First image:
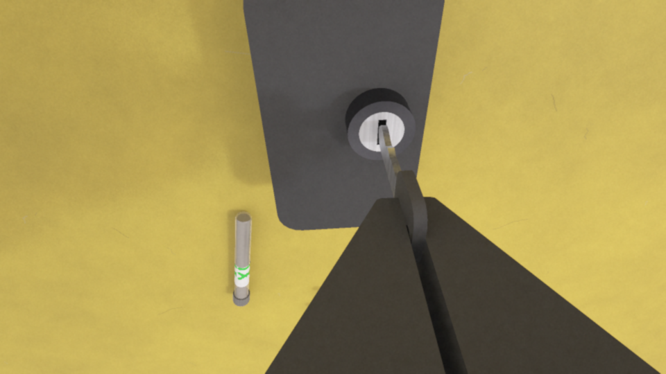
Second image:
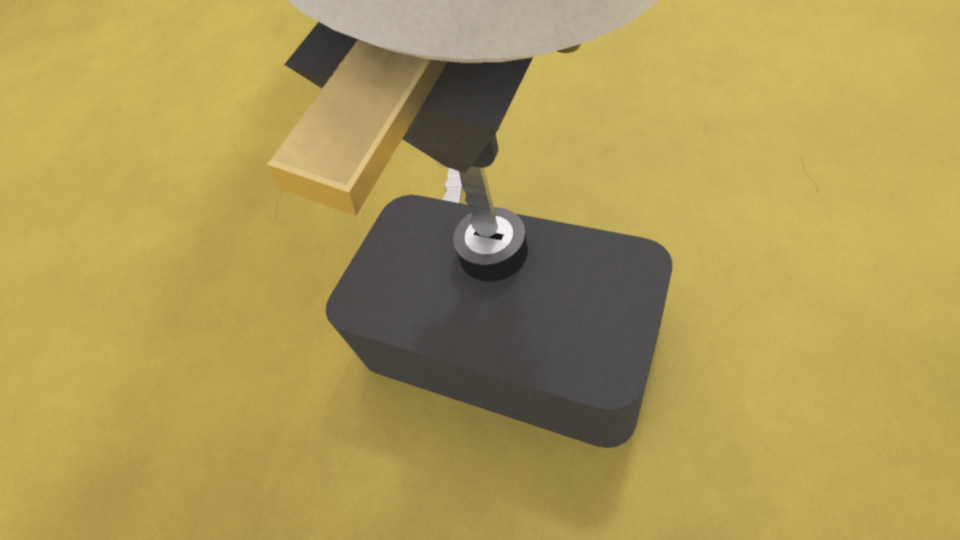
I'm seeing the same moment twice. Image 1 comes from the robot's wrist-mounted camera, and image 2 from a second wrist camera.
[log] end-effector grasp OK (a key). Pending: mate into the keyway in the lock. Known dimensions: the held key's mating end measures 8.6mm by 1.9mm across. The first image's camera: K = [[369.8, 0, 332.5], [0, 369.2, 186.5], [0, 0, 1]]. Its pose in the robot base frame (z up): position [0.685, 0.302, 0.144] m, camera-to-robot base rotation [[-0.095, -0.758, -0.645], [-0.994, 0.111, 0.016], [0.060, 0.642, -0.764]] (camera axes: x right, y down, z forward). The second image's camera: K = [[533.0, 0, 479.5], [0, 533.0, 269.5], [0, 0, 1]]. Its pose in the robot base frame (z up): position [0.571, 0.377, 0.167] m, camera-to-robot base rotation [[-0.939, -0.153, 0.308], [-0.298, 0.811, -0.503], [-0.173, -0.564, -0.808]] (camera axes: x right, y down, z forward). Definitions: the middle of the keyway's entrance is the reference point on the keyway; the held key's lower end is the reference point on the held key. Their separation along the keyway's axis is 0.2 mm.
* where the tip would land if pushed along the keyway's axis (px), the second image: (485, 234)
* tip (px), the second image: (485, 233)
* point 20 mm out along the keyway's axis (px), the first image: (393, 170)
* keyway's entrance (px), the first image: (381, 132)
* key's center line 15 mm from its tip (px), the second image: (476, 200)
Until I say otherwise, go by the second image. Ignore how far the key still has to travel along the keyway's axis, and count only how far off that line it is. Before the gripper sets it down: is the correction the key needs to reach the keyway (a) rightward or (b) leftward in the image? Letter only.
a
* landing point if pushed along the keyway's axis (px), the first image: (381, 129)
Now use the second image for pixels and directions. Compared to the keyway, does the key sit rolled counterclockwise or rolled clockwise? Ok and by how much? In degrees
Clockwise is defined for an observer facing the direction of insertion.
0°
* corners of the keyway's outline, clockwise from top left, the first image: (378, 119), (386, 119), (384, 144), (376, 144)
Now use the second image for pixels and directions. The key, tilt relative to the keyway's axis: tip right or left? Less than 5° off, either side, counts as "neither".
neither
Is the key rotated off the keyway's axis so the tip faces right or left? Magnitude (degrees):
0°
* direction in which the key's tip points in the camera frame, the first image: [-0.06, -0.64, 0.77]
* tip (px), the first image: (381, 130)
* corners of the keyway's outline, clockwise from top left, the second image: (476, 228), (504, 234), (501, 241), (472, 235)
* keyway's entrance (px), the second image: (488, 234)
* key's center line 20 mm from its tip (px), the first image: (393, 167)
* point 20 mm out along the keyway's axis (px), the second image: (476, 189)
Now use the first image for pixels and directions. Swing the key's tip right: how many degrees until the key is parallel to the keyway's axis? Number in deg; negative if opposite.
0
